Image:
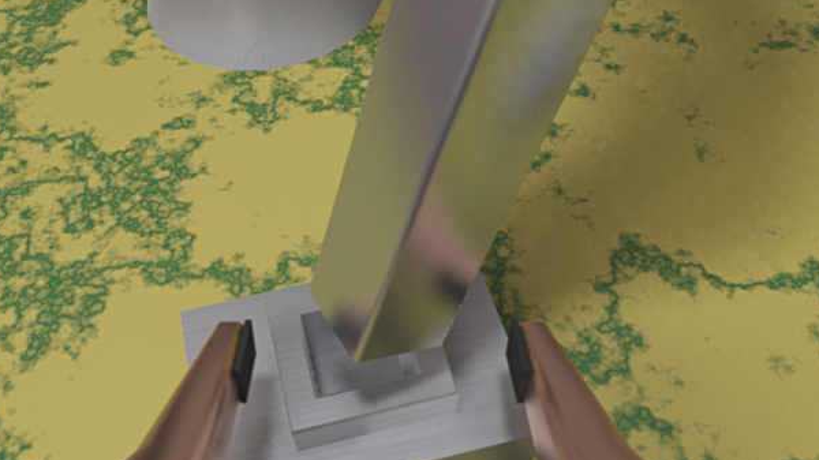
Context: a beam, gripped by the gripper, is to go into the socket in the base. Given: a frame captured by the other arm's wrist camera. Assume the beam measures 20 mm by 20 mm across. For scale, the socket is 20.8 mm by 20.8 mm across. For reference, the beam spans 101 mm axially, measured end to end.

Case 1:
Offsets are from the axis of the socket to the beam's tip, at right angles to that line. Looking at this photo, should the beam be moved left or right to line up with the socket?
It should be moved left.
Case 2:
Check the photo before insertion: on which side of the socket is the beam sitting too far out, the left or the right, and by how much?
The right, 4.3 mm
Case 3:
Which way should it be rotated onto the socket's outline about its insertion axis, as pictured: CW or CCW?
CW
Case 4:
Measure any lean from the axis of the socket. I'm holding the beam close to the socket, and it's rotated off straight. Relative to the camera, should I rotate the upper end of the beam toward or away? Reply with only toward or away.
toward
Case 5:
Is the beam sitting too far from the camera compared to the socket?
No
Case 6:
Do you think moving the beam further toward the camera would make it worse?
Yes
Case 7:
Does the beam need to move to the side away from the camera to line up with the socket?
Yes
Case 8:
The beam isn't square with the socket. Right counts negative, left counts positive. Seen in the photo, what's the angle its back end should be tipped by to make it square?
19.6°
